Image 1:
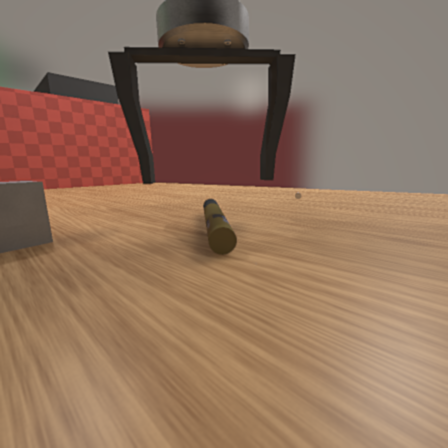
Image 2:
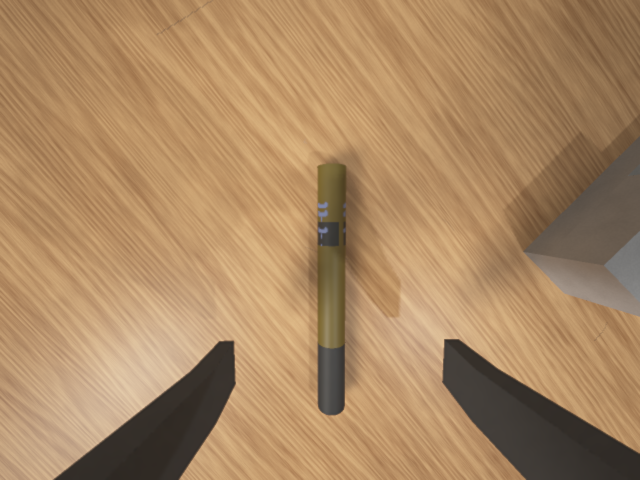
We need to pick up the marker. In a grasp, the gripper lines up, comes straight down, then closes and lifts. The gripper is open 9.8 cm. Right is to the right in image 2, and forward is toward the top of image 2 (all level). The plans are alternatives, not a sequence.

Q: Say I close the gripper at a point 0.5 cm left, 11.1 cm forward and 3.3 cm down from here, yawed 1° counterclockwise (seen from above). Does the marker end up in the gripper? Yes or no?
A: No

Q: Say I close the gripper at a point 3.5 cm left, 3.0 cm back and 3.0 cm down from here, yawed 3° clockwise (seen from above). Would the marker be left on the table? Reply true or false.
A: false

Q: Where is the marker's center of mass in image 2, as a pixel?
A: (331, 291)

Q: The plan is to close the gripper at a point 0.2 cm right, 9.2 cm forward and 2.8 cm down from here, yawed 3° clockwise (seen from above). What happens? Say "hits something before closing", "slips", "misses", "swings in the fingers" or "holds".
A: holds

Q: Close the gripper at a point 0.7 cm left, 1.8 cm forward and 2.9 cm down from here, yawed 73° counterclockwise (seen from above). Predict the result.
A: A finger hits the marker on the way in.

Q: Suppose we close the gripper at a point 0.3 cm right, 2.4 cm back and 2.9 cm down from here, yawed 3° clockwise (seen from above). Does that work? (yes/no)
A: yes

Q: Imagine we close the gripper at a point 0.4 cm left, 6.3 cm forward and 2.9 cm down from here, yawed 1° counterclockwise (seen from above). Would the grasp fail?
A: No.

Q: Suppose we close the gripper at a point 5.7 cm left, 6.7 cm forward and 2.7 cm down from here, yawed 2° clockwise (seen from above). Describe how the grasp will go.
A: A finger hits the marker on the way in.

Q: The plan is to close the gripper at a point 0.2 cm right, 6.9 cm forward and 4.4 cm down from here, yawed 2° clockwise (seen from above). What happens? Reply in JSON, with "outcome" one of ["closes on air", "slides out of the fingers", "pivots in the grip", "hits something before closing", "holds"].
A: {"outcome": "hits something before closing"}
